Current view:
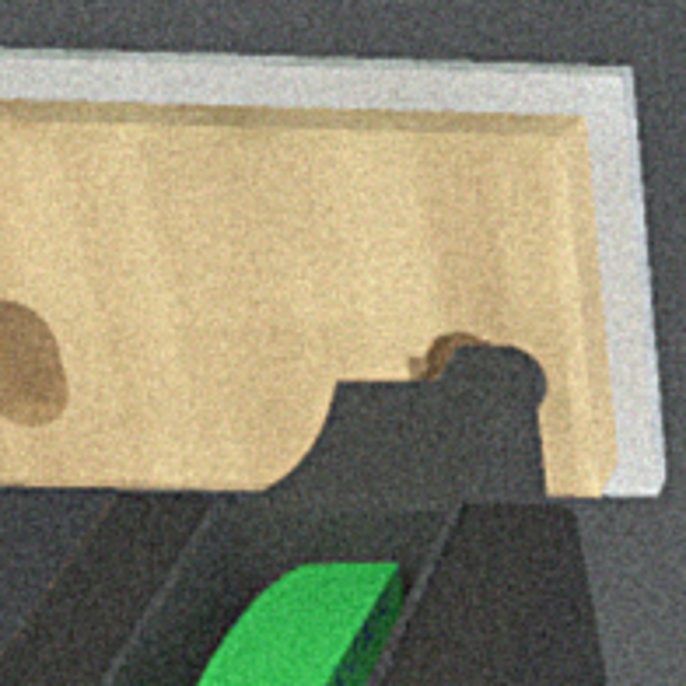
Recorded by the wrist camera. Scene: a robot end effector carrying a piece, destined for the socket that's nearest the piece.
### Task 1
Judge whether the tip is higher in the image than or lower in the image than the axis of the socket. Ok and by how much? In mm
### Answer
0.3 mm higher
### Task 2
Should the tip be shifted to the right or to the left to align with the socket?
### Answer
Left
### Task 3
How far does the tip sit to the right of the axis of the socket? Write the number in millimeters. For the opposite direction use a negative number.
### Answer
+4.3
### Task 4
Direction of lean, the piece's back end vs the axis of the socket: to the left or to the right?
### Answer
Right
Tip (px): (509,380)
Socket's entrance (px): (463,373)
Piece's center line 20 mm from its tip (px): (447,482)
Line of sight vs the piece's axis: 24.3°
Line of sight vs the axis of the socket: 26.7°
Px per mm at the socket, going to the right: 12.6
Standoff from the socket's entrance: 2.4 mm
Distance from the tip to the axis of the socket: 4.3 mm
